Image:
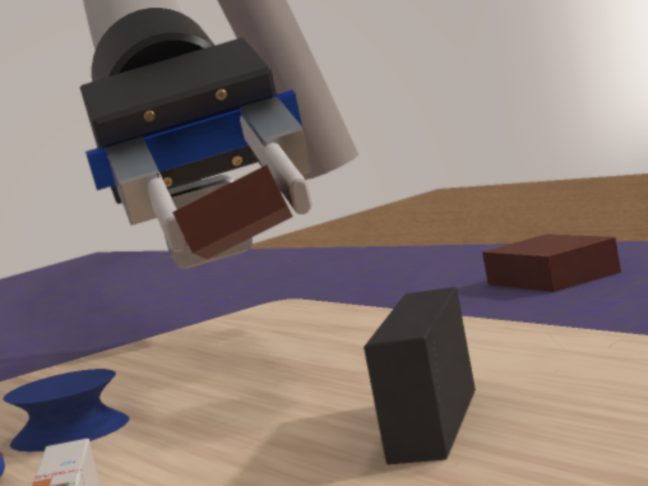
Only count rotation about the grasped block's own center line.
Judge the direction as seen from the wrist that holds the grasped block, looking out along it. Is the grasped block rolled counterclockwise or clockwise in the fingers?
clockwise
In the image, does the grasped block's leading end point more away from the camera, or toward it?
toward
